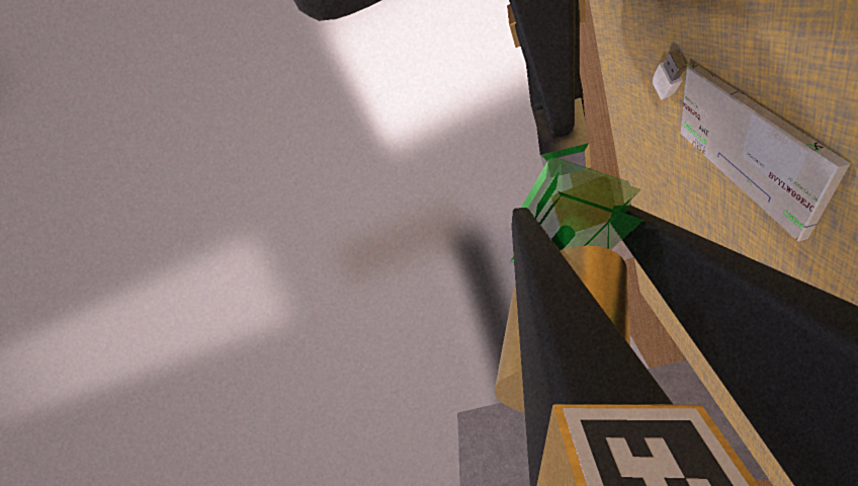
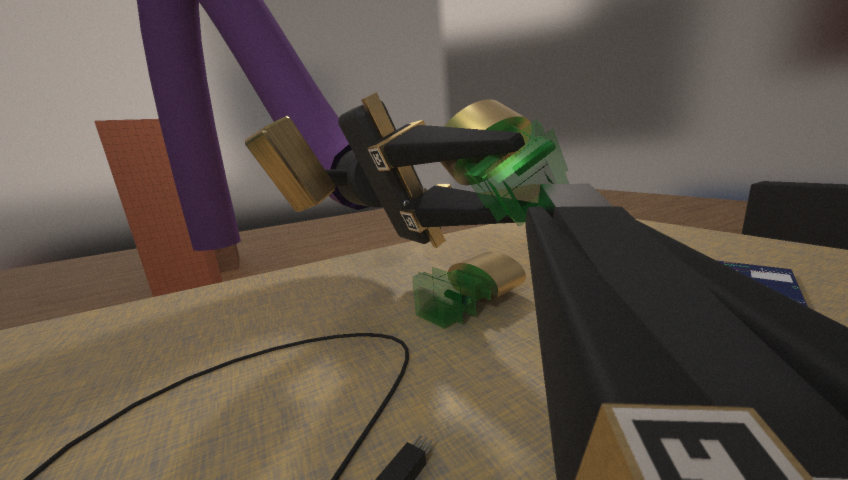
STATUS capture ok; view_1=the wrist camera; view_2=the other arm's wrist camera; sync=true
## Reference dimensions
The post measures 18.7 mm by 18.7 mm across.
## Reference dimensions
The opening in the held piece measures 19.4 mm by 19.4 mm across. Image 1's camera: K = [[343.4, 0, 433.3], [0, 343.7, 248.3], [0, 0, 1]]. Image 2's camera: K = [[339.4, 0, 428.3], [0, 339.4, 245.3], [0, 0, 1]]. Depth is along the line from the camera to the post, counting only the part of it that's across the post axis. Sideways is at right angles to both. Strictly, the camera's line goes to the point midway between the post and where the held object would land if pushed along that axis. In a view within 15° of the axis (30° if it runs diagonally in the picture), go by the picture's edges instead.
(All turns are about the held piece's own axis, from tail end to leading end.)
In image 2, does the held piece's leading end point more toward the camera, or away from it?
toward
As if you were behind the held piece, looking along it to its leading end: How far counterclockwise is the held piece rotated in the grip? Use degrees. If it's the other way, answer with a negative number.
-13
